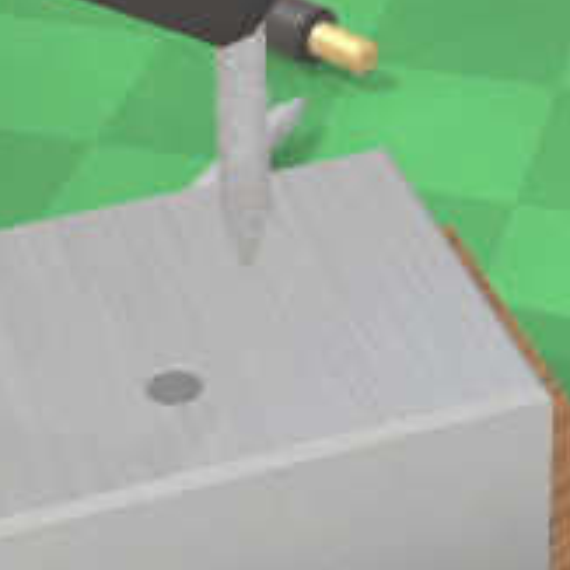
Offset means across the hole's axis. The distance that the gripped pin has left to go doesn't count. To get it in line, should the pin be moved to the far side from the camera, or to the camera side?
To the camera side, 2 mm.

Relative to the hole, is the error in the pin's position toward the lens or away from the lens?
Away from the lens

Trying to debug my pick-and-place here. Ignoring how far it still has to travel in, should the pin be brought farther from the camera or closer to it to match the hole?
Closer

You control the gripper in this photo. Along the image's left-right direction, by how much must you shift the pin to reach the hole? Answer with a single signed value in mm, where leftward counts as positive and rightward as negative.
+7 mm

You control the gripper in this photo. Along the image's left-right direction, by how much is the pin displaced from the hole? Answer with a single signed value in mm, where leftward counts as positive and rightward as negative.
-7 mm

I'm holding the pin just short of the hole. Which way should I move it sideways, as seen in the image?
Left.
